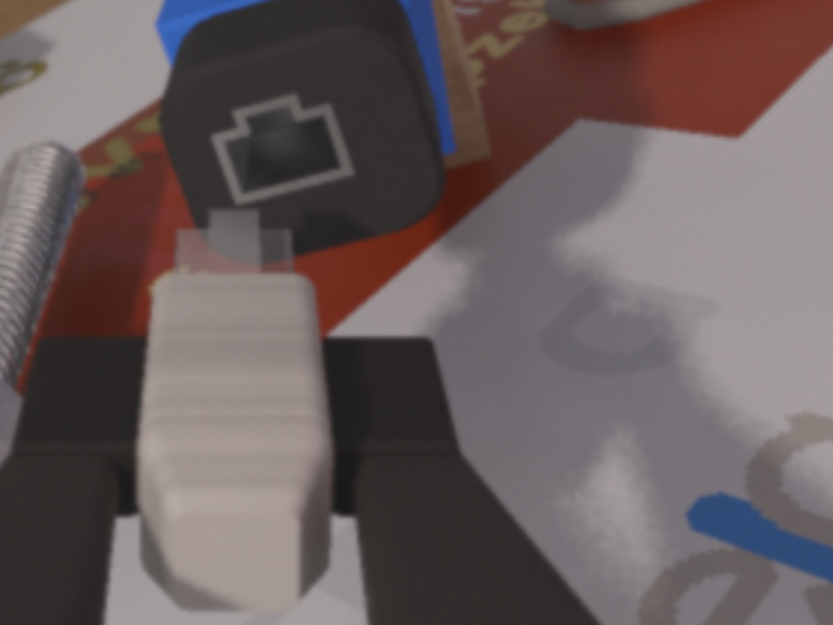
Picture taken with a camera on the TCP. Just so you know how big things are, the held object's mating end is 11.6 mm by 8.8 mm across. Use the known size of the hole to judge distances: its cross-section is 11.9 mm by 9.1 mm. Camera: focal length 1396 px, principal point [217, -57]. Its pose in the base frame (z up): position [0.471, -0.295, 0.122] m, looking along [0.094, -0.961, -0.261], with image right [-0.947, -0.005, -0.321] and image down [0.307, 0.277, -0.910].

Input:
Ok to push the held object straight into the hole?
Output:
No. Swing the held object's rear end 5° left, pivoting on its tip. Twist it 18° counterclockwise, as seen from its rear end. Move the held object 3.8 mm right and 4.6 mm closer to the camera. Then slide it straight in.
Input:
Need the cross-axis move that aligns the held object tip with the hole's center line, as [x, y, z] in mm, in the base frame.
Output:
[-5.4, 0.5, 2.6]
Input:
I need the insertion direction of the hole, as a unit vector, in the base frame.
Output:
[-0.09, -1.00, 0.00]
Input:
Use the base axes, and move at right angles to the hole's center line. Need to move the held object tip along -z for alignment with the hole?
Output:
No
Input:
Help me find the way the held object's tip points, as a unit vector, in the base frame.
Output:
[-0.01, -1.00, 0.00]
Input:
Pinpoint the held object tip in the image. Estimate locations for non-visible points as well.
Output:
[234, 257]
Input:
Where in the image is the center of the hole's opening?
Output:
[282, 154]
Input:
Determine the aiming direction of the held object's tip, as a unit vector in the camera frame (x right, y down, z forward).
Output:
[0.01, -0.28, 0.96]
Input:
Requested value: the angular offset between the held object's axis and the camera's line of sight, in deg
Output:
29
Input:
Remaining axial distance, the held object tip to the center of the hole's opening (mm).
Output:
15.6 mm
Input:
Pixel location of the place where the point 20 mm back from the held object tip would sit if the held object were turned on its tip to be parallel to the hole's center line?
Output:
[216, 371]
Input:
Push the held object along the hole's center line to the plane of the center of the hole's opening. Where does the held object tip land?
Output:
[244, 186]
